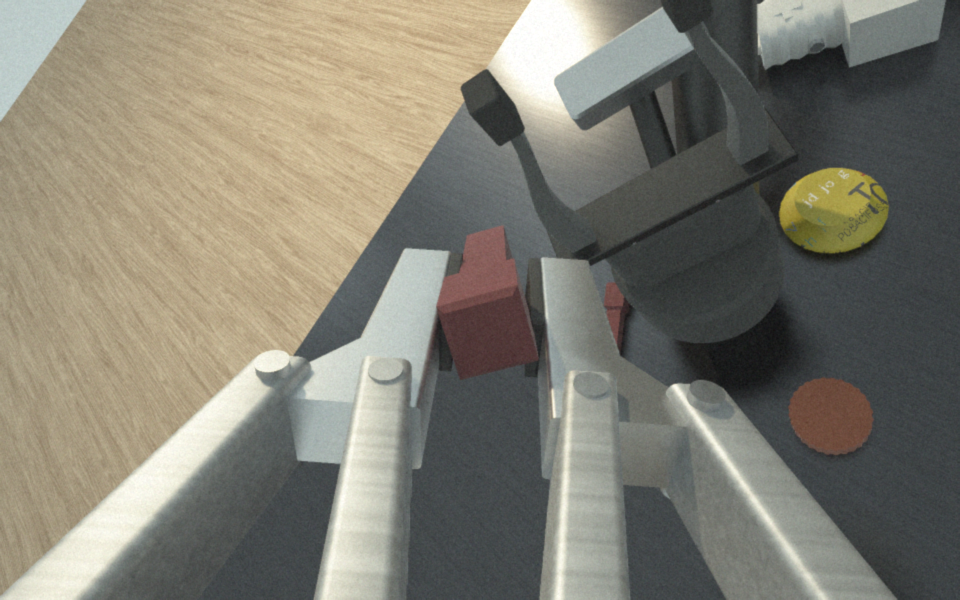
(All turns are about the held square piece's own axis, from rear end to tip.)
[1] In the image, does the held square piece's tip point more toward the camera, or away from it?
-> Away
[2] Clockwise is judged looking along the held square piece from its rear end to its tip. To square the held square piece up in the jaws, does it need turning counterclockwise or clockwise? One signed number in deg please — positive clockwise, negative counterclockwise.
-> 19
